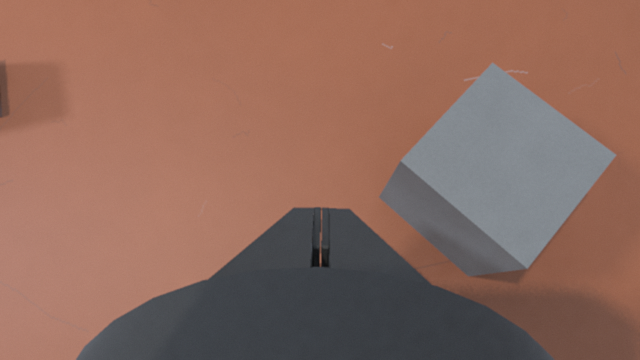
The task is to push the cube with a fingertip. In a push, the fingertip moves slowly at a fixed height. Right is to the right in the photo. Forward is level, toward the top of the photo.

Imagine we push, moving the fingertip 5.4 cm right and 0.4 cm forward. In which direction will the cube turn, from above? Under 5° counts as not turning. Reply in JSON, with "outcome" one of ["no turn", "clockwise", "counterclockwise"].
{"outcome": "counterclockwise"}

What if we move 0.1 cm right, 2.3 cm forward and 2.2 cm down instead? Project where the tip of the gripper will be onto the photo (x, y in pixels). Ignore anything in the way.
(323, 171)

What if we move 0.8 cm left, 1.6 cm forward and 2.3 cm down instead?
(297, 190)

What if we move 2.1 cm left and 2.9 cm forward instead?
(251, 131)

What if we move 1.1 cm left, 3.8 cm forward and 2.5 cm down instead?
(292, 136)

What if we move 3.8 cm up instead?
(322, 191)
